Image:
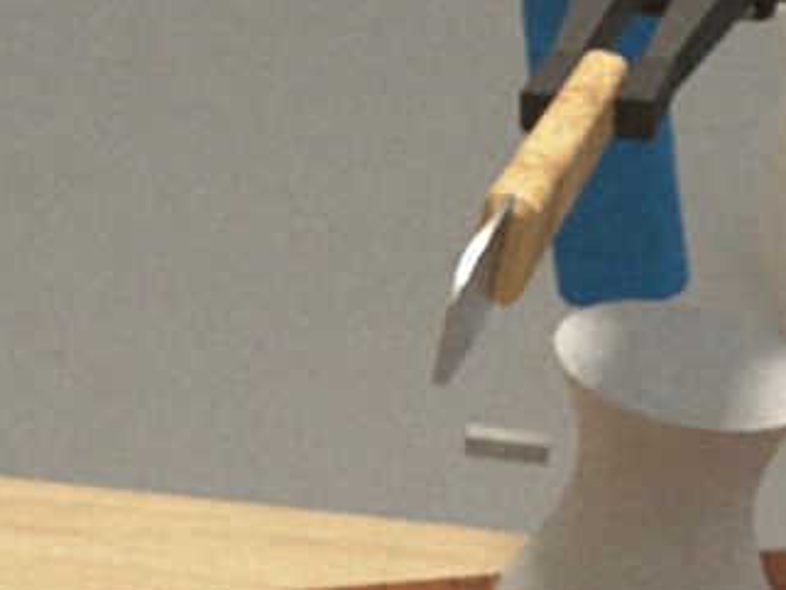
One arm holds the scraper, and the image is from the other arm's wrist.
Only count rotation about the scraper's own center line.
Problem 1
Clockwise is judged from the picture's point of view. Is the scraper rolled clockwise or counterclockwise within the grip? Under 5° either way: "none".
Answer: Clockwise
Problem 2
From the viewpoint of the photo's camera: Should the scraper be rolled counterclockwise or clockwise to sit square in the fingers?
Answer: Counterclockwise
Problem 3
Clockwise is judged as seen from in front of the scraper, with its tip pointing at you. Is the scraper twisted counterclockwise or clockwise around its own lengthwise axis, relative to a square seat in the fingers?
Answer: Clockwise
